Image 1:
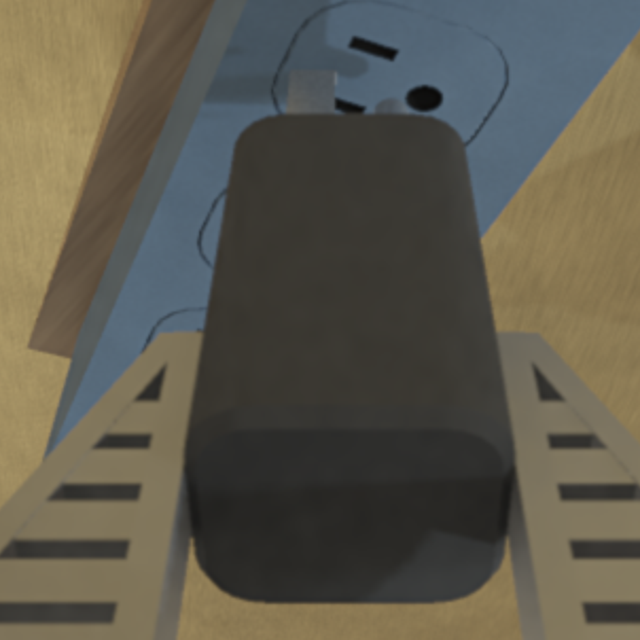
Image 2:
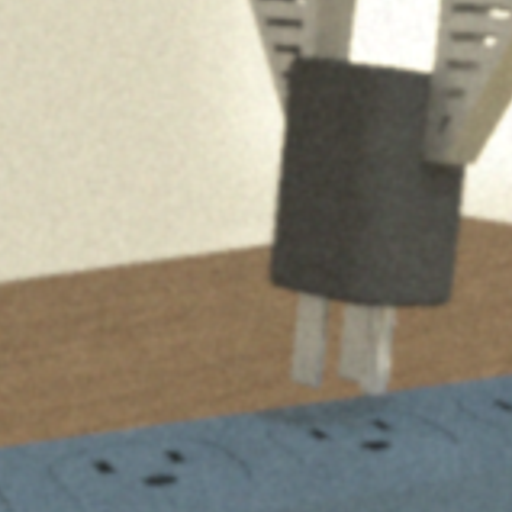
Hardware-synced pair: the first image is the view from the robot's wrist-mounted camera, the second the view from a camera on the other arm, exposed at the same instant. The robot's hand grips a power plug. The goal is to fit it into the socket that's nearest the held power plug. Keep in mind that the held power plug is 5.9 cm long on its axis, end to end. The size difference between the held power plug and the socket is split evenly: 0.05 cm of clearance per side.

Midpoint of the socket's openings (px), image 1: (388, 87)
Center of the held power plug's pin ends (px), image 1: (349, 109)
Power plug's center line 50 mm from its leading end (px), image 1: (349, 427)
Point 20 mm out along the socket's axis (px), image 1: (389, 192)
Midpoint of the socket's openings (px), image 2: (361, 436)
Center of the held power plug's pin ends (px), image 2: (349, 388)
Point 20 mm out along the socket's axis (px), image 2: (360, 331)
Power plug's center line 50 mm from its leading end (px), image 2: (378, 118)
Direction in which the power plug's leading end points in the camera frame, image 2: [-0.12, 0.98, 0.17]
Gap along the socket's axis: 7.7 mm
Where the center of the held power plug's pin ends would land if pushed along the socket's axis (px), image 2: (350, 427)
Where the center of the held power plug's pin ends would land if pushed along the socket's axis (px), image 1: (351, 72)
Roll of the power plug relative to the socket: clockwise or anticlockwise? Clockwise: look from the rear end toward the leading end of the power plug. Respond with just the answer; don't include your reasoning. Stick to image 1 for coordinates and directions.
Anticlockwise
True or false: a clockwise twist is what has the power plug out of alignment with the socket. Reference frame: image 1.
False
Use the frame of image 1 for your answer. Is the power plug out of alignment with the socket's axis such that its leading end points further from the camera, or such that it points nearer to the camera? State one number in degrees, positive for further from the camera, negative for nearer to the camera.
8
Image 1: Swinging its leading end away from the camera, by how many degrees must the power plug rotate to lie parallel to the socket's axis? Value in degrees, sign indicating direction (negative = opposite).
-8
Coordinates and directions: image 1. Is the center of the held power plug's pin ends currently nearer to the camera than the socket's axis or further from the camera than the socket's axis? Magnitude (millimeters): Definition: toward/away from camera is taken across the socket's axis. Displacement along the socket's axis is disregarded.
Nearer, 2.9 mm
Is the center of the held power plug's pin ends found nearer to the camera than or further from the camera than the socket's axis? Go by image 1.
Nearer
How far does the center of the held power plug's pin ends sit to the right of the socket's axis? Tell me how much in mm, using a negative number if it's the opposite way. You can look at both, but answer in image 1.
-5.7
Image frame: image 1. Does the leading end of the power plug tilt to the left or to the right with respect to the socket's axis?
Left
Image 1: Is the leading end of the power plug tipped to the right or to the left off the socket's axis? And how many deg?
Left, 2°
